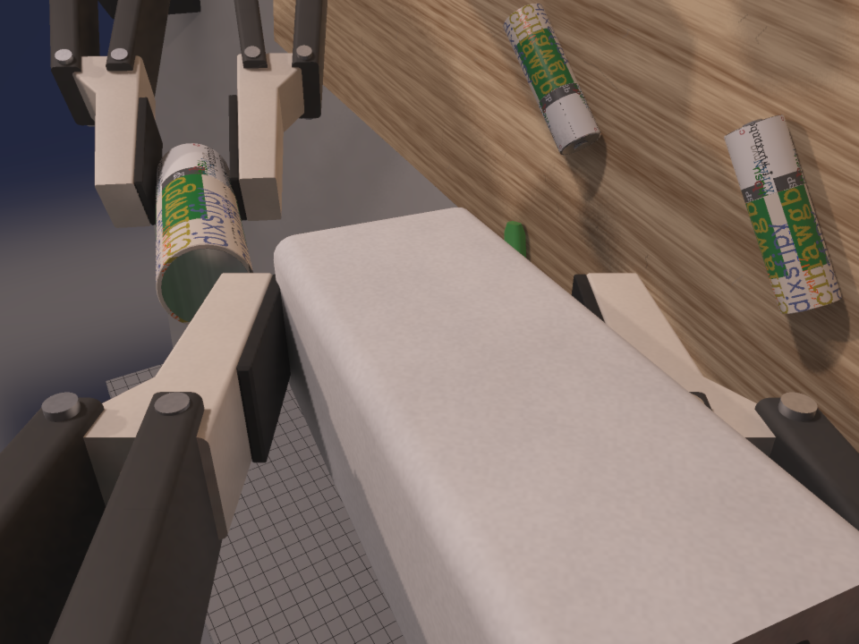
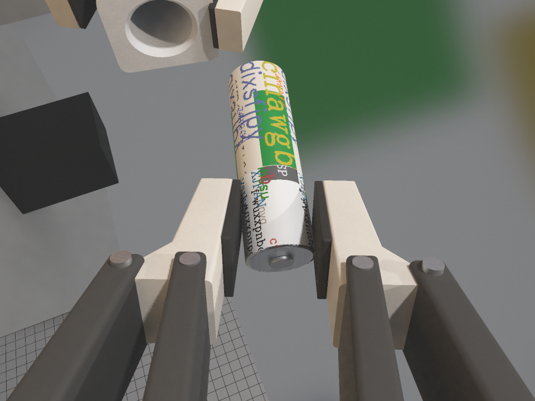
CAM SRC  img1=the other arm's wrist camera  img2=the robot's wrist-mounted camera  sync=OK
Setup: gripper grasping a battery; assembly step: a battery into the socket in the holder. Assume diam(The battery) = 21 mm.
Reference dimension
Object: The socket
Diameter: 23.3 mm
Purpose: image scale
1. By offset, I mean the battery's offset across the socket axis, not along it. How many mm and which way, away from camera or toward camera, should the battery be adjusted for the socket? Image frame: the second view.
6.6 mm toward the camera.
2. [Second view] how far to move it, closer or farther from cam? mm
closer, 6.6 mm
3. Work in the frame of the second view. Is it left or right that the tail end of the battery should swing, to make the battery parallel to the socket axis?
right
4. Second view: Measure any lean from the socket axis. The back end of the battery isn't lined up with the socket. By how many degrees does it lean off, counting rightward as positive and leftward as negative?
-5.9°
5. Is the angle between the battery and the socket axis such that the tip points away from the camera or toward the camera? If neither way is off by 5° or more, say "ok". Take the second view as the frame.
ok
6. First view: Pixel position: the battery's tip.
(206, 287)
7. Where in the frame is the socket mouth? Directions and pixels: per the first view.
(381, 299)
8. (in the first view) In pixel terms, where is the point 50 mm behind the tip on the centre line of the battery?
(197, 202)
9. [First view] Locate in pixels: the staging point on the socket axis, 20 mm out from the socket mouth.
(350, 258)
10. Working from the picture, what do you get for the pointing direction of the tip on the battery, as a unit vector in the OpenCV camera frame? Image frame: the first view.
[0.30, 0.51, -0.81]
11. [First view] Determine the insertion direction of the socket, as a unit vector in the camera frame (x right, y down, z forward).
[0.40, 0.48, -0.78]
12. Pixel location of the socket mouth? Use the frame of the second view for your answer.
(162, 29)
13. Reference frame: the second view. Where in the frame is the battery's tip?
(256, 81)
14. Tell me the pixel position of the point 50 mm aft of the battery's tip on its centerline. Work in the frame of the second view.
(273, 200)
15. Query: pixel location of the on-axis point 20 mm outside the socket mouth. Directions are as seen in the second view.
(168, 68)
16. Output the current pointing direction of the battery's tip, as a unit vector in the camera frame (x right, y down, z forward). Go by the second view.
[-0.11, -0.87, 0.48]
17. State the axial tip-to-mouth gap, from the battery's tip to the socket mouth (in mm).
28.2 mm
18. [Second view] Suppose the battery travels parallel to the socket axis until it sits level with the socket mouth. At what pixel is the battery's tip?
(242, 28)
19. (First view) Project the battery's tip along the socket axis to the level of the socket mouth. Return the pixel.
(230, 353)
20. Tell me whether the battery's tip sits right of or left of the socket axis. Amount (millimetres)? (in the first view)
left, 30.5 mm
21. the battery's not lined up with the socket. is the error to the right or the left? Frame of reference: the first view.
to the left
